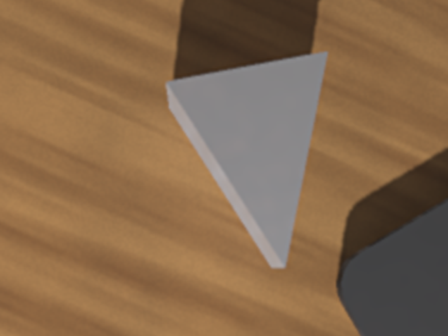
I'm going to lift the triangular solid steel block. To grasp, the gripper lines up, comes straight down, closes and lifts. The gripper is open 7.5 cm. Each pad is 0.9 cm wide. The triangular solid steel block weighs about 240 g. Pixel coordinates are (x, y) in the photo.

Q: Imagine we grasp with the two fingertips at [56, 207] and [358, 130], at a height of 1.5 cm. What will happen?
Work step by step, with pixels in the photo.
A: Way in: clear.
The fingers overlap it by 2.3 cm from their tips.
Width at the pads: 2.4 cm
Once gripped, the pads press on it about 20° from head-on.
Weight: about 240 g
Center of mass: [254, 143], 0.3 cm horizontally from the middle of where it's gripped
The pads can hold that.
Answer: It's held firmly, and lifts cleanly.
